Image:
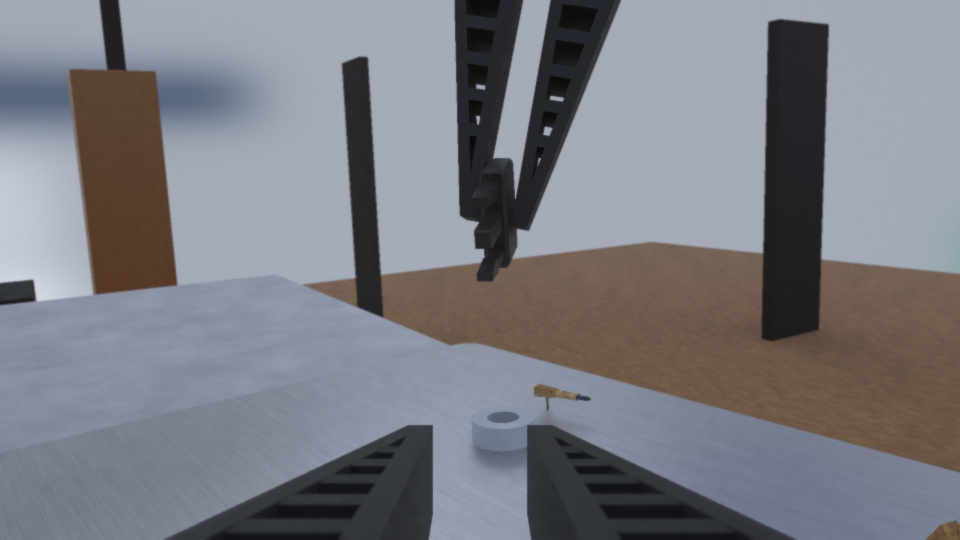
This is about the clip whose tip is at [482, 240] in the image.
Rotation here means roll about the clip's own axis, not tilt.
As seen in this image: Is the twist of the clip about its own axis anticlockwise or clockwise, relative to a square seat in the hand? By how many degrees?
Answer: 12 deg anticlockwise
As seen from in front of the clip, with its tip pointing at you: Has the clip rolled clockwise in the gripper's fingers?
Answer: No
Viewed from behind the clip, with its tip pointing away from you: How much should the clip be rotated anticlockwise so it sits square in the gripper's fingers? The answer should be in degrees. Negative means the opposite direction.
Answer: 12
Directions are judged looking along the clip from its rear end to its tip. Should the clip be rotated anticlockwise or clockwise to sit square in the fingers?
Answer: Anticlockwise
